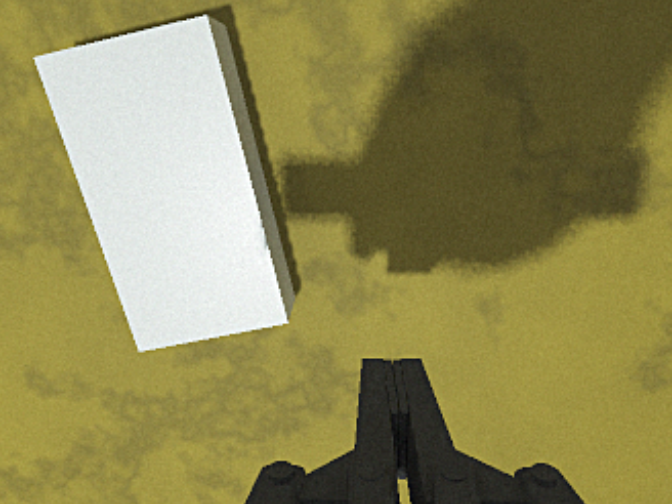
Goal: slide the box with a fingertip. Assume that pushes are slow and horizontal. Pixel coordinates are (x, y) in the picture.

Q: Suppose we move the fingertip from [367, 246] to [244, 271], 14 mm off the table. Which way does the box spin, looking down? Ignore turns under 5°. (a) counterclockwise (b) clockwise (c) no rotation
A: b
